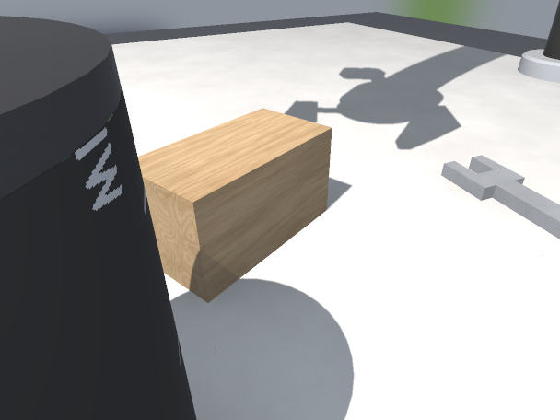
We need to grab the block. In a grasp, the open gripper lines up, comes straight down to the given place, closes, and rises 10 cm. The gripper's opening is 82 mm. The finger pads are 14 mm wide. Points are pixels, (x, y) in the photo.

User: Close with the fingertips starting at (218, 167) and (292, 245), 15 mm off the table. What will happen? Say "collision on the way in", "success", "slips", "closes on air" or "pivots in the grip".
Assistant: success
